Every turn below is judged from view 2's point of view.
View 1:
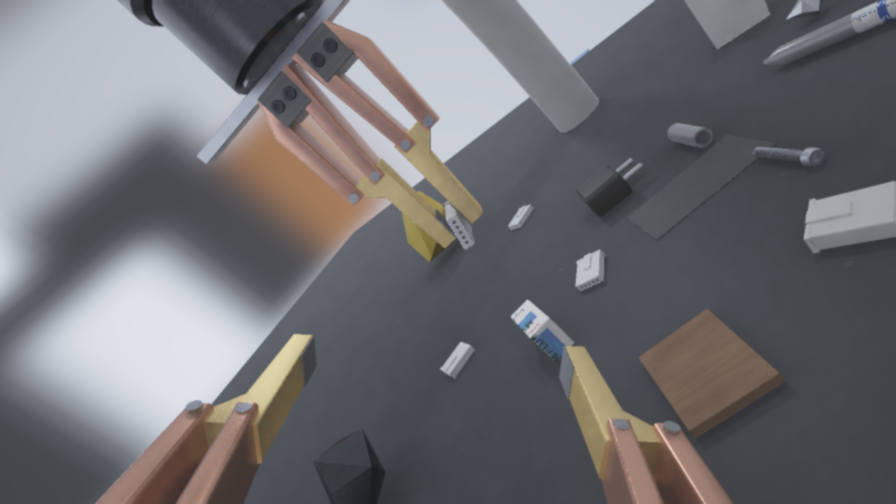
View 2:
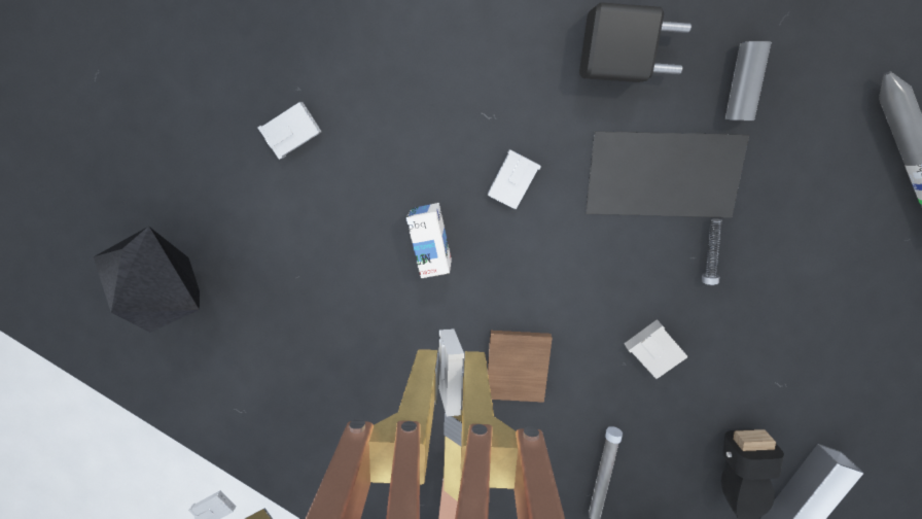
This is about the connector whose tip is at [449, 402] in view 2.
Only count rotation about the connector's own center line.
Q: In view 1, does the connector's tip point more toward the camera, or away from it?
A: Toward
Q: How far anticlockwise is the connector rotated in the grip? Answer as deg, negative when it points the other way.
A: 13
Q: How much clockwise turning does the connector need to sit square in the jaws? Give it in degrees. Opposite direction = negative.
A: 13
